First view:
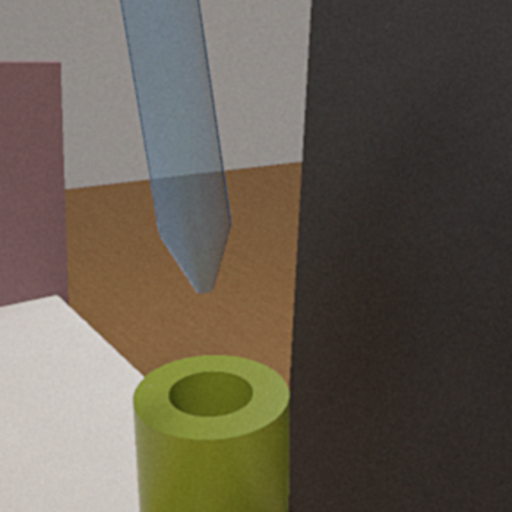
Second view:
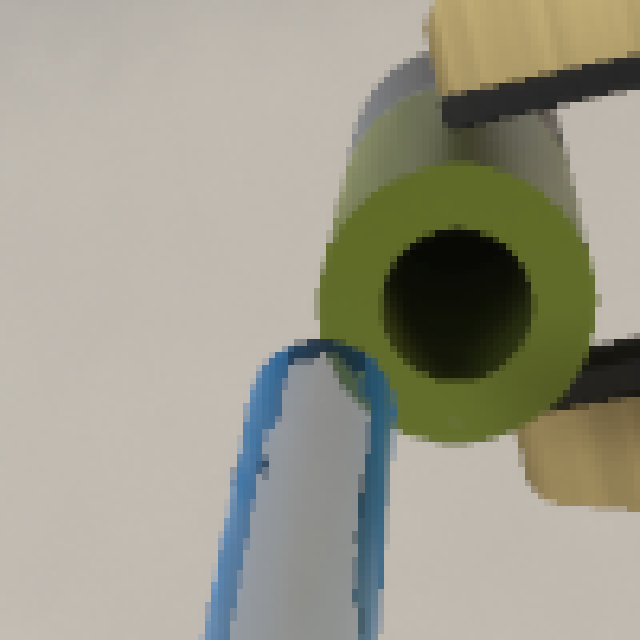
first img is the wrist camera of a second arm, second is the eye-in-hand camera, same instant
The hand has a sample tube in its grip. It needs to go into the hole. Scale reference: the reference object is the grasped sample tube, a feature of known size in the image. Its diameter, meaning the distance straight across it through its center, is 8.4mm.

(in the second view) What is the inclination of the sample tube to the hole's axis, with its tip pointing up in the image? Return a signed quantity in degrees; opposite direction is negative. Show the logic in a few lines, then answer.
Tip at (326, 370)
30 mm back along its center line: (303, 549)
If it were straight, that would be at (306, 478)
The difference has a component of 71.9 px down in the image
At about 19.3 px/mm, that's 71.9 / 19.3 = 3.7 mm
Its back end leans asin(3.7 / 30) = 7° that way, so its tip points up in the image
Answer: 7
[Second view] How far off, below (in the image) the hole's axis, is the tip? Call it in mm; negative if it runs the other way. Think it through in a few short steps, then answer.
Tip at (326, 370), hole at (457, 305)
Gap along the axis ≈ 8.7 mm
Pushed straight in, it lands at (331, 344)
Its miss has a component of 39.8 px down in the image
Scale that way ≈ 16.48 px/mm
Offset = 39.8 / 16.48 = 2.4 mm
Answer: 2.4
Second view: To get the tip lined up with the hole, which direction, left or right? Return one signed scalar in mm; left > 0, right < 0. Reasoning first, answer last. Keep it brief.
Tip at (326, 370), hole at (457, 305)
Gap along the axis ≈ 8.7 mm
Pushed straight in, it lands at (331, 344)
Its miss has a component of 124.8 px left
Scale that way ≈ 16.46 px/mm
Offset = 124.8 / 16.46 = 7.6 mm
Answer: -7.6
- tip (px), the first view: (205, 289)
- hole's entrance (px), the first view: (210, 392)
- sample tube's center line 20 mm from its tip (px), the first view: (178, 121)
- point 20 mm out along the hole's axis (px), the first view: (205, 216)
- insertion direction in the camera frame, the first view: [0.02, 0.97, 0.24]
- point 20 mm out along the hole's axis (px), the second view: (456, 365)
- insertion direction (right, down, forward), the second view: [0.05, -0.34, 0.94]
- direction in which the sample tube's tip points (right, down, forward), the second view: [0.05, -0.45, 0.89]
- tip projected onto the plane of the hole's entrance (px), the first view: (207, 357)
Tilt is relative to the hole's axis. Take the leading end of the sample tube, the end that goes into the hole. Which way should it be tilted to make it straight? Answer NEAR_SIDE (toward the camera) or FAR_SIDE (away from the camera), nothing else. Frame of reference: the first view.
FAR_SIDE
